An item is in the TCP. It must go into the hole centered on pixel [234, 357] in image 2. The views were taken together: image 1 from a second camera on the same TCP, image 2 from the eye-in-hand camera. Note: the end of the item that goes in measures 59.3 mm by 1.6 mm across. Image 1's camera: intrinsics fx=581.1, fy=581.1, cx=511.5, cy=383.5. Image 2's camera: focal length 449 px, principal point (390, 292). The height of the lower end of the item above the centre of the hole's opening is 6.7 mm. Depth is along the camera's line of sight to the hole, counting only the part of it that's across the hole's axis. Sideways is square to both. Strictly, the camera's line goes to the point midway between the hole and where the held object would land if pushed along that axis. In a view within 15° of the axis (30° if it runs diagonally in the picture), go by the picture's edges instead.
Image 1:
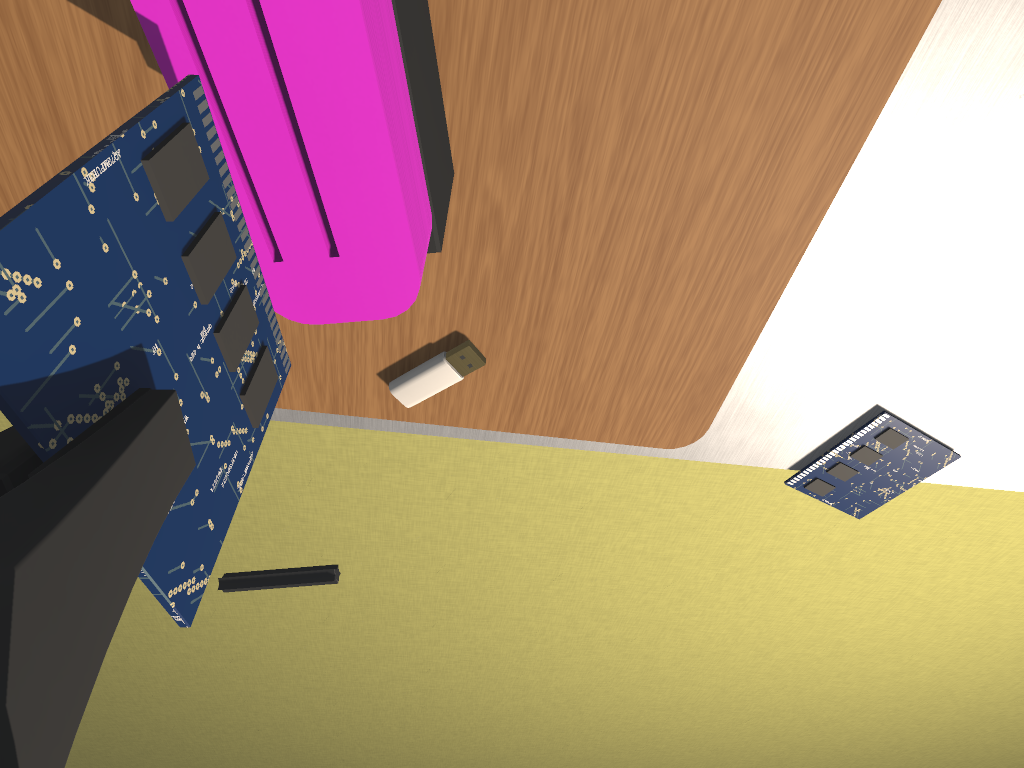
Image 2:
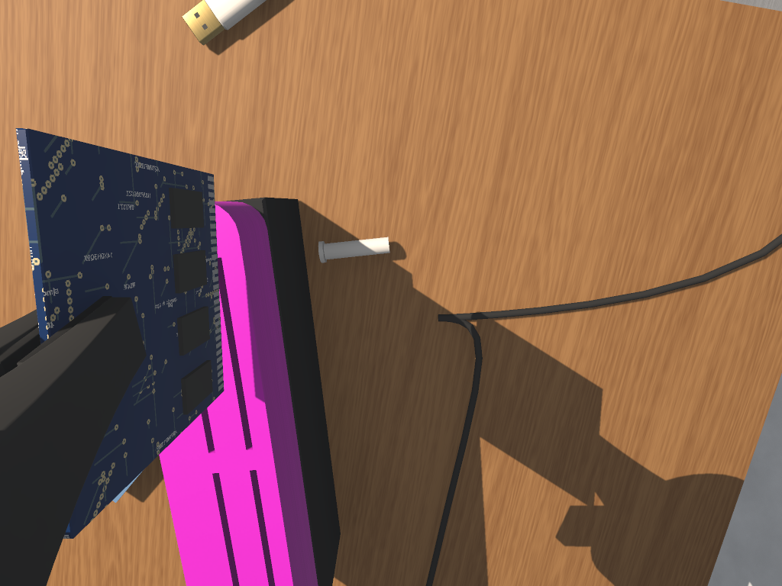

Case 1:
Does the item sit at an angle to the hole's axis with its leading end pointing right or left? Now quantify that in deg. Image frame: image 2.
right, 0.7°
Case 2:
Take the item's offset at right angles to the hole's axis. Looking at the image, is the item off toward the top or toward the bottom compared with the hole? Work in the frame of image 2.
It's off toward the top of the image.
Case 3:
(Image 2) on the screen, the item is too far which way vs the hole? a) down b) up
b
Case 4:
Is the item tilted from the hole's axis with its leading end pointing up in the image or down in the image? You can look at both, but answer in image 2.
down
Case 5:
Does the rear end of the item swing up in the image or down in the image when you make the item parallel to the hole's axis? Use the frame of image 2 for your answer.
down
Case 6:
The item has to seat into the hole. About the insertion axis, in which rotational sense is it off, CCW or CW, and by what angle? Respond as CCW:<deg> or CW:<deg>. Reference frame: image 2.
CW:5.9
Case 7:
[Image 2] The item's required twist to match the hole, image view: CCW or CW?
CCW
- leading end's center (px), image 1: (249, 246)
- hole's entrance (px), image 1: (218, 107)
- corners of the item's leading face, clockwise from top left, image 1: (190, 80), (201, 81), (290, 361), (283, 361)
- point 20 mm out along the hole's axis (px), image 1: (167, 148)
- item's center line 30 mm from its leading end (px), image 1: (189, 346)
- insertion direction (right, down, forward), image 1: [-0.01, -0.65, 0.76]
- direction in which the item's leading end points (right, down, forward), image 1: [-0.03, -0.68, 0.73]
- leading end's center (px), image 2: (216, 286)
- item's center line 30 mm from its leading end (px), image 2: (158, 308)
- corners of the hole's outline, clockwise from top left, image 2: (214, 259), (221, 259), (252, 448), (245, 448)
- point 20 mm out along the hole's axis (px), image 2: (207, 384)
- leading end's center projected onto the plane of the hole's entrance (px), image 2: (225, 282)
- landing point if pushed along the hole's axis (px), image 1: (260, 229)
